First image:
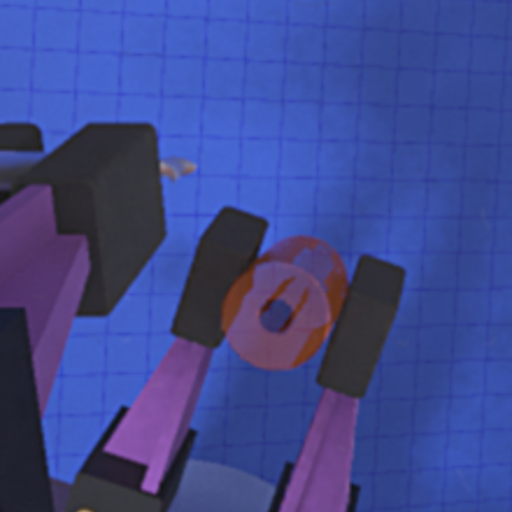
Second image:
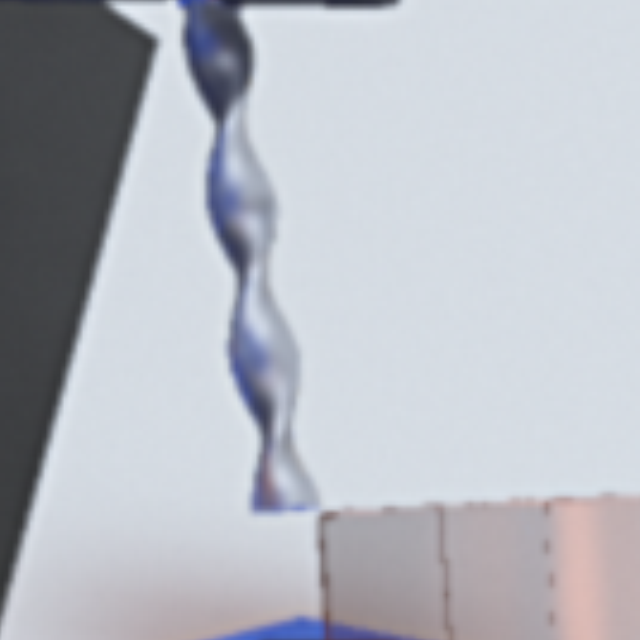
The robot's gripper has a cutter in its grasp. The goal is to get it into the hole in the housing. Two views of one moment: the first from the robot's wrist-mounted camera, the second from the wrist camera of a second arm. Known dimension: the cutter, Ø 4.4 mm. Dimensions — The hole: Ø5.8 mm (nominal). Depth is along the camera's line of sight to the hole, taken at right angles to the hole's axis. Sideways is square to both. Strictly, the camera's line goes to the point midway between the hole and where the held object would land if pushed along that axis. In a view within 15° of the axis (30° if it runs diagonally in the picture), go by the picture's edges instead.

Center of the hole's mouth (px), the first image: (275, 317)
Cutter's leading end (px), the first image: (183, 169)
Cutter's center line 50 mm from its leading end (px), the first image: (14, 170)
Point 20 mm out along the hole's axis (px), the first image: (246, 355)
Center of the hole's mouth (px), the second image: (492, 501)
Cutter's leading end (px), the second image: (287, 509)
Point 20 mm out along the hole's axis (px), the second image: (470, 166)
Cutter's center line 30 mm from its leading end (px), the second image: (225, 90)
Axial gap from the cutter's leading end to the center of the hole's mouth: 0 mm
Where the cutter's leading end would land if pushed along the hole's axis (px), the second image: (287, 514)
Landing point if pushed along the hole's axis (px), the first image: (184, 169)
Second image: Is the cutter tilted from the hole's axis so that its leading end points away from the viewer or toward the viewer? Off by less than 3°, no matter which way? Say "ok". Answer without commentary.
Toward
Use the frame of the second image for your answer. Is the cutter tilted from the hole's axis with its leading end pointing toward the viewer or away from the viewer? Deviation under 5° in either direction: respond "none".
Toward
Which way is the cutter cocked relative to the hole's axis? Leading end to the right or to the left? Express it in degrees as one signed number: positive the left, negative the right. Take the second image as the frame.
-4
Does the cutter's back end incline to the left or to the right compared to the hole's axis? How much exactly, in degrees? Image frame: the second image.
Left, 4°
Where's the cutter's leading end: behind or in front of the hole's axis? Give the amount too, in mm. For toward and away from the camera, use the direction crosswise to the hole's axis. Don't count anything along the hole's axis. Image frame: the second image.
Behind, 27 mm
